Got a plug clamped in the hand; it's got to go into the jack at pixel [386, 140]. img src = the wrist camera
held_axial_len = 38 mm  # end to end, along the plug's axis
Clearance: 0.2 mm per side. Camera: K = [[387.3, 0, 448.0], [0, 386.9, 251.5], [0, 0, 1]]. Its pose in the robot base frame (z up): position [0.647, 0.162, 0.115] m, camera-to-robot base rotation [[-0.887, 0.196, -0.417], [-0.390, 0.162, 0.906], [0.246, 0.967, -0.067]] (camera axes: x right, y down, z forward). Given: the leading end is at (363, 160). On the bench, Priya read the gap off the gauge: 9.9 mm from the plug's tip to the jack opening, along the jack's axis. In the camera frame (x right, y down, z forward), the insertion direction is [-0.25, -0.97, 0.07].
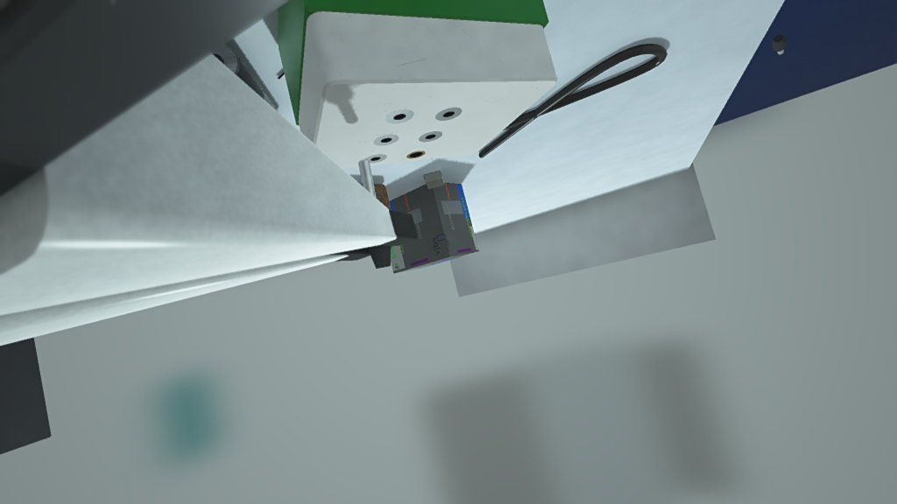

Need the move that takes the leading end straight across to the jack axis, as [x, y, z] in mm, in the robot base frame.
[-12.8, 7.6, 0.0]

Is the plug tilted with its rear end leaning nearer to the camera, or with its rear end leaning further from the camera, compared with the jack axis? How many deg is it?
6° further

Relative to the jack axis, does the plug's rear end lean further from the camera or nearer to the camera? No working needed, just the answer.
further

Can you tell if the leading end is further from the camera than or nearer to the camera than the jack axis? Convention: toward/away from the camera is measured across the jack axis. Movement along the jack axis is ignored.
nearer

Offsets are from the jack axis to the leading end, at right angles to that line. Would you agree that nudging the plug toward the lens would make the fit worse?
Yes

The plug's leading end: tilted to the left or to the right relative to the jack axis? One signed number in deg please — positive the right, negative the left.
3

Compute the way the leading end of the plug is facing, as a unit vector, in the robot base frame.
[-0.02, -0.12, -0.99]

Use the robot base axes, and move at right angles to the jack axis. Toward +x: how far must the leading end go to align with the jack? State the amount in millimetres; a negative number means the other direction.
-12.8

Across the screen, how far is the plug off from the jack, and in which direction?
9.8 mm to the left

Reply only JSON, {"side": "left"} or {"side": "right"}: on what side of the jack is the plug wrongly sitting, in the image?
{"side": "left"}

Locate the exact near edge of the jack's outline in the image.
(385, 138)

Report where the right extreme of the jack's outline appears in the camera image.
(391, 139)

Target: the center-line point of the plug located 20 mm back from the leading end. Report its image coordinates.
(373, 216)

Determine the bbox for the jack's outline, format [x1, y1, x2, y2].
[380, 137, 391, 142]

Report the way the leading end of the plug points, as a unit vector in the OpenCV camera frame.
[-0.18, -0.98, -0.03]
